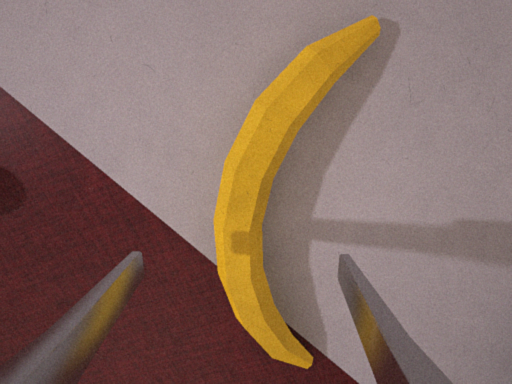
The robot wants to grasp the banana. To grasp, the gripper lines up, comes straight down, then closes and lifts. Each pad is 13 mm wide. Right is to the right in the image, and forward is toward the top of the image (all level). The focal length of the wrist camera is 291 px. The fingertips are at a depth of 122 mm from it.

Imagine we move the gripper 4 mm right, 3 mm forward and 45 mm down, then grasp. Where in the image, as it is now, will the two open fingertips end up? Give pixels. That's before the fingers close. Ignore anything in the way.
[181, 215] and [327, 216]

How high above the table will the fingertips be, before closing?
3 mm

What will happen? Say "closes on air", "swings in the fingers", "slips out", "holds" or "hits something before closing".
holds

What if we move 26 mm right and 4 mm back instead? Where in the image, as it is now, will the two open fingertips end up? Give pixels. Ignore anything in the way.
[206, 272] and [401, 275]
